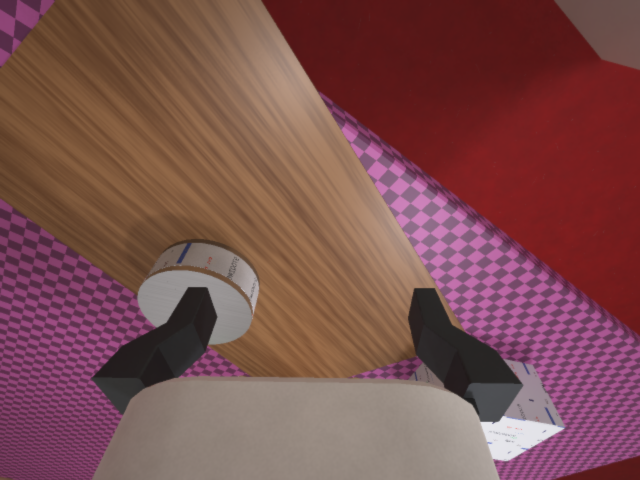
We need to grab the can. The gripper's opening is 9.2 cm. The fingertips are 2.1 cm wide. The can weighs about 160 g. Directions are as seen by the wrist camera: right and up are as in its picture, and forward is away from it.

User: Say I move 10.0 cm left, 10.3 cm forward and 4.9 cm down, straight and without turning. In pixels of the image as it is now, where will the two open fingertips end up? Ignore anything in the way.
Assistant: (128, 340) and (244, 341)

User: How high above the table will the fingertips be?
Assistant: 4.6 cm

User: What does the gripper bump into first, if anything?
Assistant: Nothing

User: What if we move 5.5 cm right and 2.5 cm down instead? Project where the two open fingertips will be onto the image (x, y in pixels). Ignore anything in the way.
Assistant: (330, 355) and (531, 358)

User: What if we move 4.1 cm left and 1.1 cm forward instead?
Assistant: (137, 299) and (320, 299)
